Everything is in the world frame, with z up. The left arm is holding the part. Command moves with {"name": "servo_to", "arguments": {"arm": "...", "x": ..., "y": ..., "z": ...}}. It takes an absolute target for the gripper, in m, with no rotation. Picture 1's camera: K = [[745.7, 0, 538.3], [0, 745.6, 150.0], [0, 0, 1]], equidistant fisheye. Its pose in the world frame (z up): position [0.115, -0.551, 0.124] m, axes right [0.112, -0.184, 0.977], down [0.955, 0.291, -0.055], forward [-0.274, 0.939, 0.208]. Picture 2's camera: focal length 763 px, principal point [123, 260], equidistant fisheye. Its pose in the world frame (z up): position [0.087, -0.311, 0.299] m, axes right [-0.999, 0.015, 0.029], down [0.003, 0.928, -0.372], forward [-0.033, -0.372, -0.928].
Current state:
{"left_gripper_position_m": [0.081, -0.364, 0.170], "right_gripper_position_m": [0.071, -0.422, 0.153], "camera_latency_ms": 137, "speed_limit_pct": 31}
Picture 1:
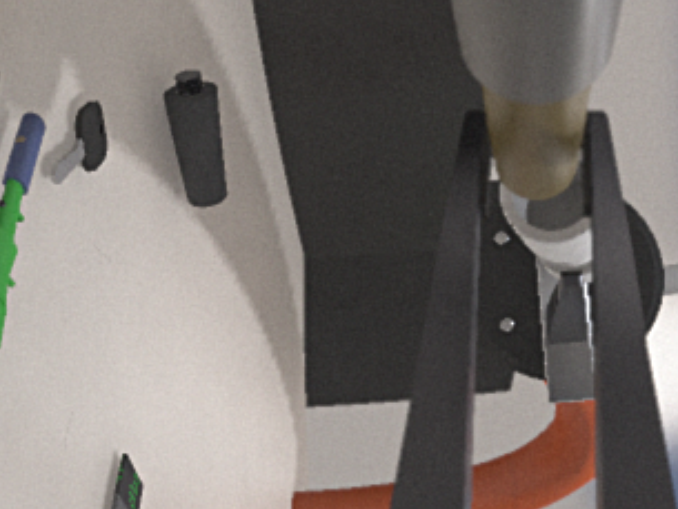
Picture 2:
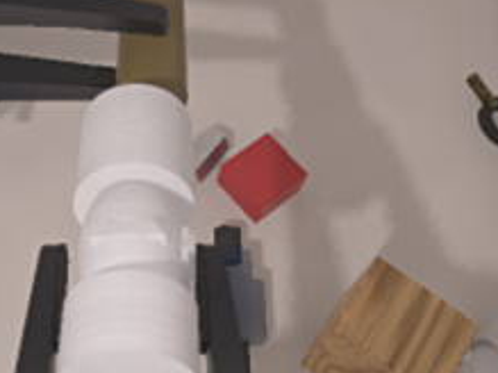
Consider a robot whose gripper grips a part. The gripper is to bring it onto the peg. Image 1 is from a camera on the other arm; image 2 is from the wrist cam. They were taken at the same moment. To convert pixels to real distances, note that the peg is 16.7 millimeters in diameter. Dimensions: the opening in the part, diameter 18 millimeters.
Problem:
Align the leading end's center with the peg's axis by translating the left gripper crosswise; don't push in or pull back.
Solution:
{"name": "servo_to", "arguments": {"arm": "left", "x": 0.078, "y": -0.363, "z": 0.167}}
